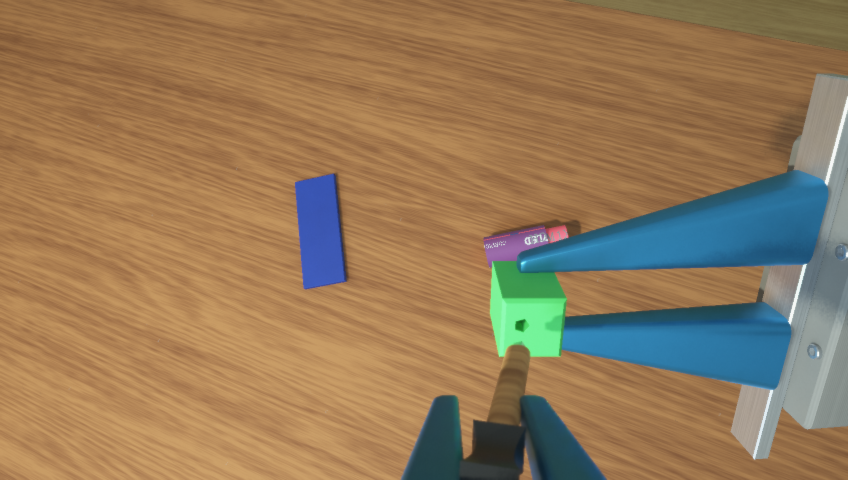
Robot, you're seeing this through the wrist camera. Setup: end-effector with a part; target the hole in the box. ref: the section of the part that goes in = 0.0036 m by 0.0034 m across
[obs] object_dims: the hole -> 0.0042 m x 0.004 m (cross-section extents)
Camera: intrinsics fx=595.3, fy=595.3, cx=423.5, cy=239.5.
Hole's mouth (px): [522, 325]
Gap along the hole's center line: 11.1 mm
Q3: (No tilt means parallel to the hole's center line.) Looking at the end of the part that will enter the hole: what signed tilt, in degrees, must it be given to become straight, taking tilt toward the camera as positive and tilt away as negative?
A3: 14°
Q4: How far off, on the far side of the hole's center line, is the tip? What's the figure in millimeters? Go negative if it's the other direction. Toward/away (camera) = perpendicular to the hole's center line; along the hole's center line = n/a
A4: -0.7
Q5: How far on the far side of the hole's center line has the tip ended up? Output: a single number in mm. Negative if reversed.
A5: -0.7
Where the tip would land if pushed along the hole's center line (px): [513, 325]
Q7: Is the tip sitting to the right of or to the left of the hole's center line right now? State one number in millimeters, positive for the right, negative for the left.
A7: -2.2
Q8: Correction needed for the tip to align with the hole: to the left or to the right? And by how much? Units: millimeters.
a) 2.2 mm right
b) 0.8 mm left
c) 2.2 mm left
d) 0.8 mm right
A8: a
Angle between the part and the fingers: 17 deg
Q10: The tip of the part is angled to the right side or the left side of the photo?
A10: It is angled to the right side.
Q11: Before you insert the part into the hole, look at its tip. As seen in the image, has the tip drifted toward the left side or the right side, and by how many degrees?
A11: The right side, 10 degrees
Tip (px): [519, 347]
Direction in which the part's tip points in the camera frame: [0.23, -0.20, 0.95]
